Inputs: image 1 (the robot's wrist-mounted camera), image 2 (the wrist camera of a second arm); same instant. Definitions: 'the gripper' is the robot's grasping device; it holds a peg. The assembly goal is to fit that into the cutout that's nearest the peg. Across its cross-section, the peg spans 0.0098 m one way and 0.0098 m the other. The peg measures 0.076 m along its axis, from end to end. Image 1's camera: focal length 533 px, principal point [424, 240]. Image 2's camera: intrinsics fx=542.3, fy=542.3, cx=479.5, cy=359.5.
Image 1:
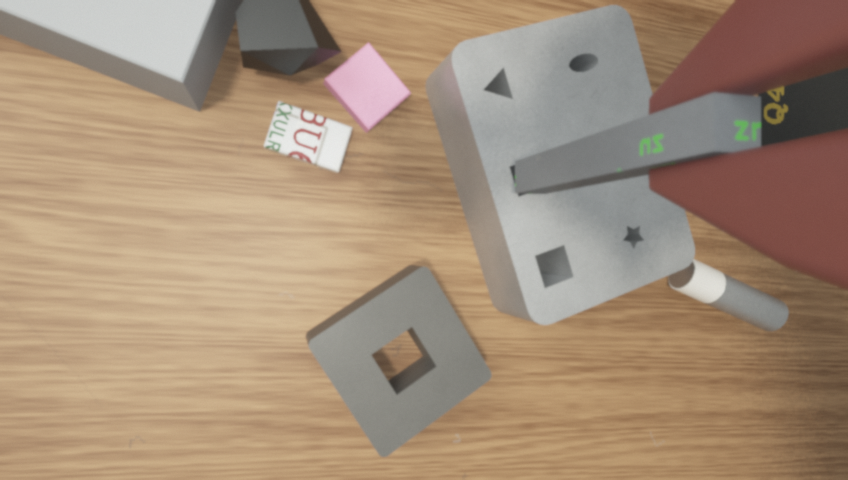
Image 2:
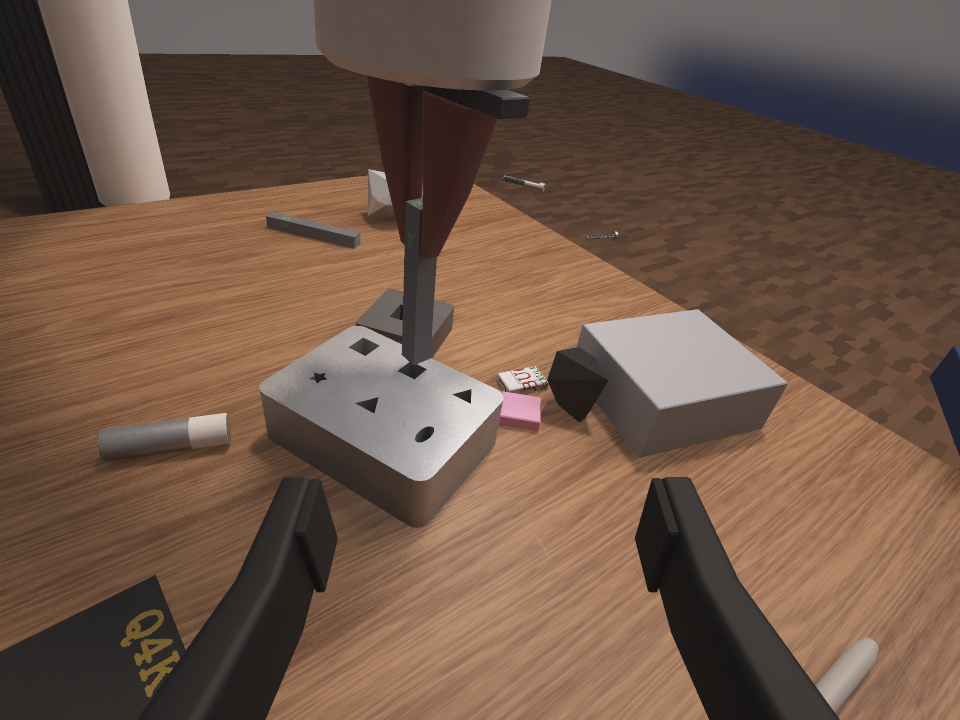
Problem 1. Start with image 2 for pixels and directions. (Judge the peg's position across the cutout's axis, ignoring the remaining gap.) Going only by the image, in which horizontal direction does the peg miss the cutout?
Rightward

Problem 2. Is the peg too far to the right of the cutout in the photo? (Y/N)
Y

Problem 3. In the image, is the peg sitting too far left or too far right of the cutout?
Right

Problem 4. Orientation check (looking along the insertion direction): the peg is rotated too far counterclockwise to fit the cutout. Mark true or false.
False

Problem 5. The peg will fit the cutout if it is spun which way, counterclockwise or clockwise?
counterclockwise

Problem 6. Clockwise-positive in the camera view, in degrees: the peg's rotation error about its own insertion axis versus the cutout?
18°

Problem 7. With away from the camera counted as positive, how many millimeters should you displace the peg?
-2.3 mm
